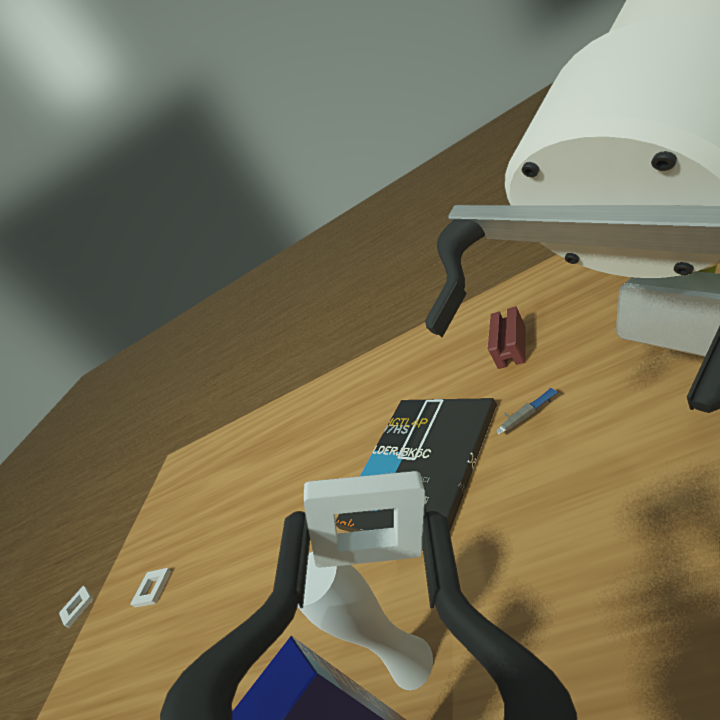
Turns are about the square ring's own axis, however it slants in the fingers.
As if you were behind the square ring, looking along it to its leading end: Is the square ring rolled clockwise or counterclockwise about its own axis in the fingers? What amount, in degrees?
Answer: 3° counterclockwise
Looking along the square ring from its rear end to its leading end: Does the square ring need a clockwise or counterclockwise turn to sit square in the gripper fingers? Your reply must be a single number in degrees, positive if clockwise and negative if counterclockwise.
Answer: 3
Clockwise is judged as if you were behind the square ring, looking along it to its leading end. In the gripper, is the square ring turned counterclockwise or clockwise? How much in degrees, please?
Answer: 3° counterclockwise
